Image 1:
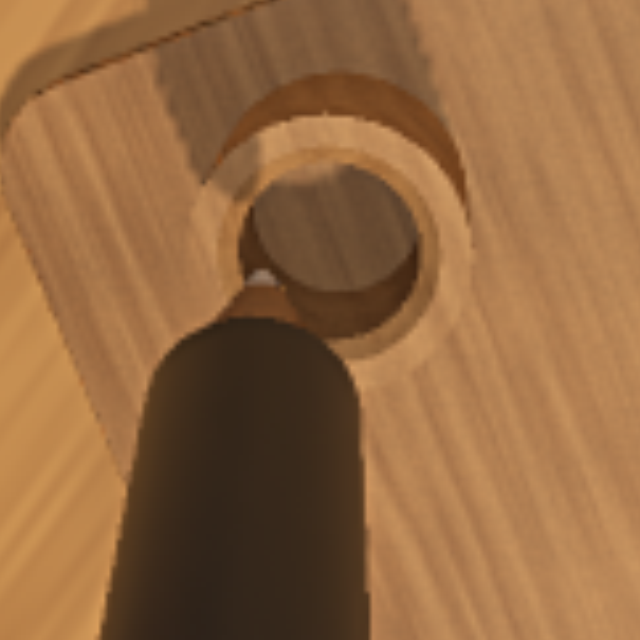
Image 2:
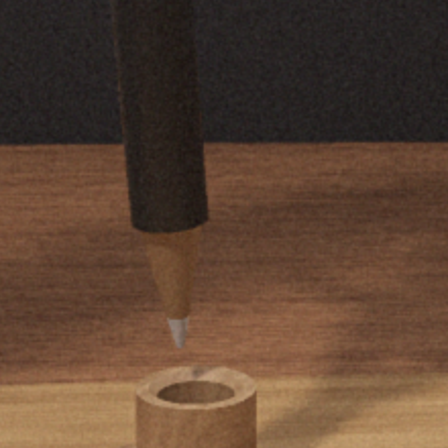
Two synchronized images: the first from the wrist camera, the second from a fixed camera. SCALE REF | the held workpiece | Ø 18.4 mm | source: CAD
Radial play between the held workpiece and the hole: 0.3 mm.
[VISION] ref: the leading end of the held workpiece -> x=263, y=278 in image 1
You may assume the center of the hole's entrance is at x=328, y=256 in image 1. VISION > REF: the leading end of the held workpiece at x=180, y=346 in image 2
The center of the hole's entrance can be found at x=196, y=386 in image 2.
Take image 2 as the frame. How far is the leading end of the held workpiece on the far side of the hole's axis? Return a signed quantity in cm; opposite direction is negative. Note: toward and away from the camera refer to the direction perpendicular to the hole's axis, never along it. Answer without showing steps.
+0.5
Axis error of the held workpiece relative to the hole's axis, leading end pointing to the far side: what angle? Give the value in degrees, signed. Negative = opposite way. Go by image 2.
+6
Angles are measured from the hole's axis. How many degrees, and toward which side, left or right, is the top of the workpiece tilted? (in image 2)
4 degrees, left
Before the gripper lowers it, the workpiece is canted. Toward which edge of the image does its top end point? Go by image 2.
Left
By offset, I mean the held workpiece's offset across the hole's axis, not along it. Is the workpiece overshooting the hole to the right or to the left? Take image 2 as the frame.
left
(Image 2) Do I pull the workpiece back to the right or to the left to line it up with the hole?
right
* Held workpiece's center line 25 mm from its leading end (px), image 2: x=172, y=251
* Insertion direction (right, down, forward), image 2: [-0.01, 0.98, 0.18]
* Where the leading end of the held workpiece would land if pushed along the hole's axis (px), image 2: x=180, y=380
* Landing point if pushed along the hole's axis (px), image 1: x=269, y=257
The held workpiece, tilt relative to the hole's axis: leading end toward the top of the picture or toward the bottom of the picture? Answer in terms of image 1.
Up
